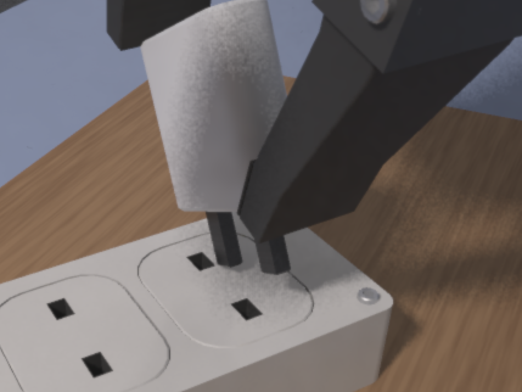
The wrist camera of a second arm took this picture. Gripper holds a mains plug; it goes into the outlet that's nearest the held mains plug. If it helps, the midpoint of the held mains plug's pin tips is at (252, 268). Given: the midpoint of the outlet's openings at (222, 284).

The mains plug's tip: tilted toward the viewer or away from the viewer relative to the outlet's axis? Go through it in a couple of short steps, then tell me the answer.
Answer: If it were straight, the mains plug would be seen about 53° from end-on
It's seen about 78° from end-on
Its upper end leans 78 - 53 = 25° away from the viewer, so its tip points toward the viewer
Final answer: toward
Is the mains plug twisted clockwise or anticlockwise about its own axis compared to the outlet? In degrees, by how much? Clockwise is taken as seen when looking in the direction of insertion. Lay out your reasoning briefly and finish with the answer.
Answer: Across its tip, its midline runs from (245, 271) to (259, 266)
Matched to the outlet, that would run from (245, 271) to (259, 266)
So it's rolled about 0°
Final answer: 0°
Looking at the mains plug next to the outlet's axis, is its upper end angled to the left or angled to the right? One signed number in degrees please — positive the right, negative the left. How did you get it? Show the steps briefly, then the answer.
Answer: Tip at (252, 268)
50 mm back along its center line: (205, 58)
If it were straight, that would be at (263, 68)
The difference has a component of 59.9 px to the left
At about 4.71 px/mm, that's 59.9 / 4.71 = 12.7 mm
Its upper end leans asin(12.7 / 50) = 15° that way, so its tip points to the right
Final answer: -15
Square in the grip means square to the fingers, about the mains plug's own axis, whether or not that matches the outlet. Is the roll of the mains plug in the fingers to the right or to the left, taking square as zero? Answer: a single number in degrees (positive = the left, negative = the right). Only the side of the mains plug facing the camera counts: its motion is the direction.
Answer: 1
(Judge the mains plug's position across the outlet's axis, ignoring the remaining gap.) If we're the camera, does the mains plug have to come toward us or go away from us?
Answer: away from us
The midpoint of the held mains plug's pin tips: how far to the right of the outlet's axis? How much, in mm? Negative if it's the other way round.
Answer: 7.0
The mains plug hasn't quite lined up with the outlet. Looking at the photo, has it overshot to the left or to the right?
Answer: It has overshot to the right.
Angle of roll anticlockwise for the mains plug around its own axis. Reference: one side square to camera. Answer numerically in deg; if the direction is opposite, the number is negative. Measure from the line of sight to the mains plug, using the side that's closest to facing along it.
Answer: 28
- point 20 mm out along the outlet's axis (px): (224, 217)
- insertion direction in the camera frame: [0.04, 0.80, 0.60]
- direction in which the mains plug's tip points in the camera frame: [0.24, 0.96, 0.17]
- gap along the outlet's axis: 8.2 mm
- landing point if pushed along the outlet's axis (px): (250, 295)
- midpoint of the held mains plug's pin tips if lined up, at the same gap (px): (223, 257)
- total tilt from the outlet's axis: 29°
